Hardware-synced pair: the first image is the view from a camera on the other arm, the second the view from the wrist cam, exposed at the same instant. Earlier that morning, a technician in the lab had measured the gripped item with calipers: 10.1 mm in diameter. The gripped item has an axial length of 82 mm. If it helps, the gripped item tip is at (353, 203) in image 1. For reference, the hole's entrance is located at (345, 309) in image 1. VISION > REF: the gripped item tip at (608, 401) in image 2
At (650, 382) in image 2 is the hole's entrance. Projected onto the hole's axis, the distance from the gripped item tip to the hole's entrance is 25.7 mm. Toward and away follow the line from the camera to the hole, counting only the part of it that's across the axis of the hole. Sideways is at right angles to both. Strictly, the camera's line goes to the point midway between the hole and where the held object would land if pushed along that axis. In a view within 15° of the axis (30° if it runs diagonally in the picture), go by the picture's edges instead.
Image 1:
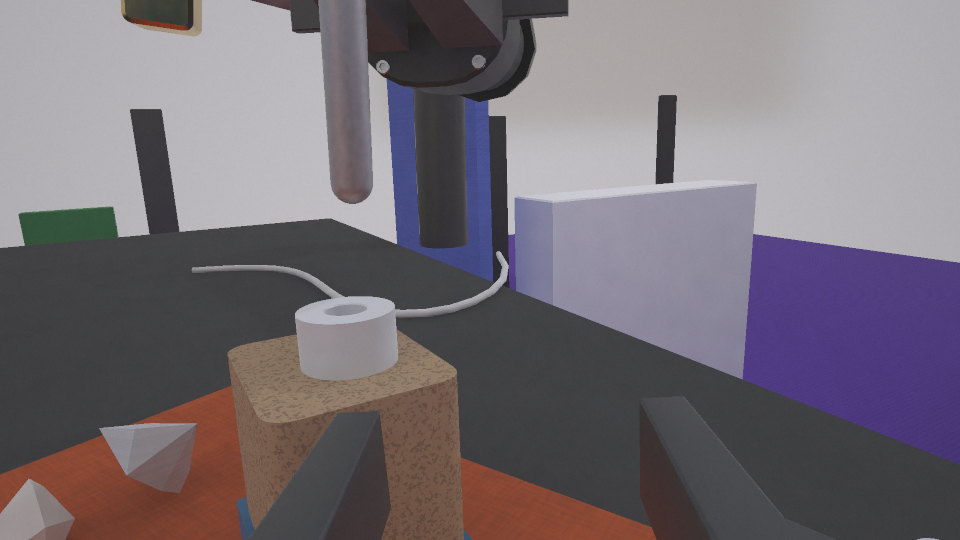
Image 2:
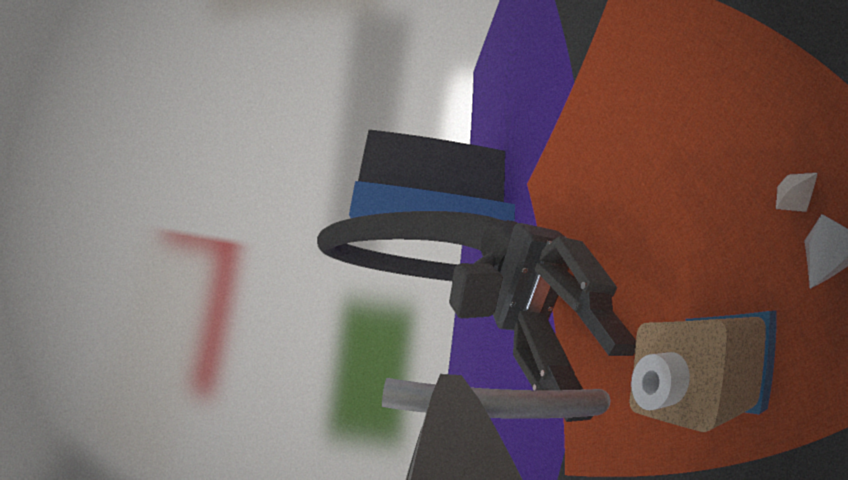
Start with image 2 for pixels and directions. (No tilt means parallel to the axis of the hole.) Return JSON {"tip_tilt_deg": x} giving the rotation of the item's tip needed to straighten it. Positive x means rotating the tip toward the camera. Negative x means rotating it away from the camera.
{"tip_tilt_deg": -7}
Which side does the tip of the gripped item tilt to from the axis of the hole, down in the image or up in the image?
Down
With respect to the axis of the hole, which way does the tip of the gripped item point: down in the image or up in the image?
Down
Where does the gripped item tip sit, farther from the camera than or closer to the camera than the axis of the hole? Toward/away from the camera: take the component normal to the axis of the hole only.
Closer
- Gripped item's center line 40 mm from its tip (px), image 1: (343, 26)
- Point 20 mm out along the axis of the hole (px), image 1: (338, 229)
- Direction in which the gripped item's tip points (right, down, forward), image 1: [-0.02, 0.94, 0.33]
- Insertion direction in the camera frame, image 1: [0.03, 0.98, 0.22]
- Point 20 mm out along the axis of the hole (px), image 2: (617, 387)
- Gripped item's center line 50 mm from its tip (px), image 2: (479, 402)
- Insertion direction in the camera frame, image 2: [0.99, 0.13, 0.08]
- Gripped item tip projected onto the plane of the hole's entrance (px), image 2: (651, 393)
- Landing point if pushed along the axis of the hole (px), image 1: (361, 304)
